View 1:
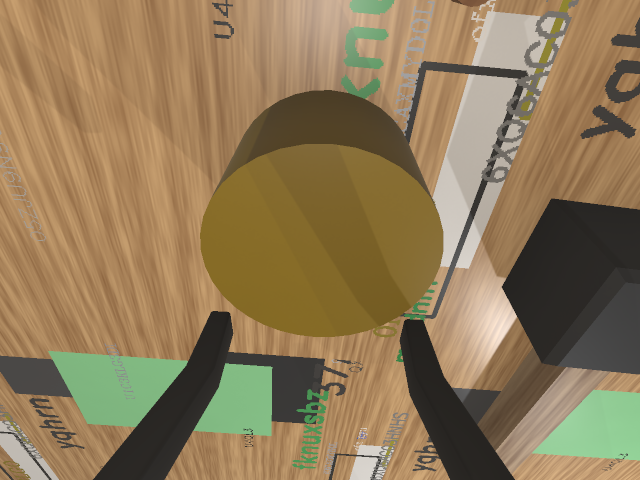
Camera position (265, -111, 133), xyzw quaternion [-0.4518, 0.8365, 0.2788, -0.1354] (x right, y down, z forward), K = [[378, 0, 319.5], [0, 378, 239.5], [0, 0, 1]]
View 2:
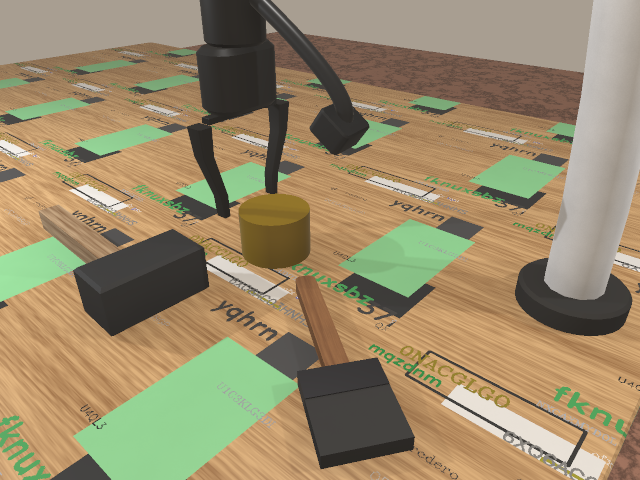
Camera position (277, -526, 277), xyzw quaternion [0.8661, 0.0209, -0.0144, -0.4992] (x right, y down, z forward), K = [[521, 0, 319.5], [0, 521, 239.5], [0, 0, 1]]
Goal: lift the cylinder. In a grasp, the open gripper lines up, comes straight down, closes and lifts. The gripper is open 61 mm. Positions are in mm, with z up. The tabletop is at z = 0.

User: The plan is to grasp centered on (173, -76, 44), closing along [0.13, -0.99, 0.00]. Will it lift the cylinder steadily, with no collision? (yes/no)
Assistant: no
